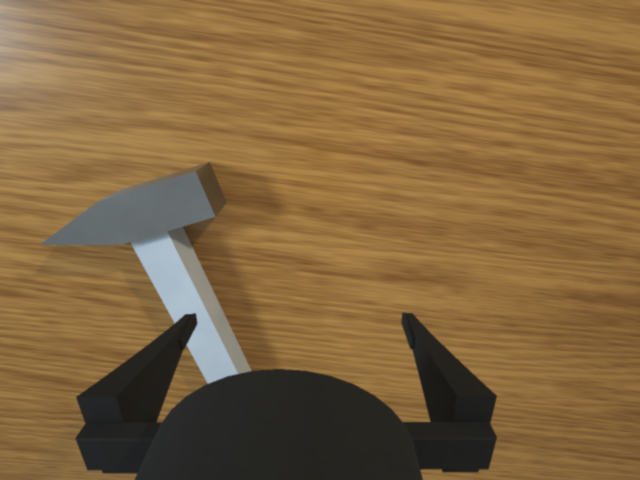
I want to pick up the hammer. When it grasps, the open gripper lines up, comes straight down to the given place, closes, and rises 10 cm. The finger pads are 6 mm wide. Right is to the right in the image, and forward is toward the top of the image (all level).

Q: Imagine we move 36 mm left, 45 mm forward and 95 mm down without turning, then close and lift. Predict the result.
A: A finger hits the hammer on the way in.

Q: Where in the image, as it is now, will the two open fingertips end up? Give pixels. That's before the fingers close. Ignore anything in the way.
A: (178, 173) and (322, 172)

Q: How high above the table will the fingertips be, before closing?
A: 13 mm
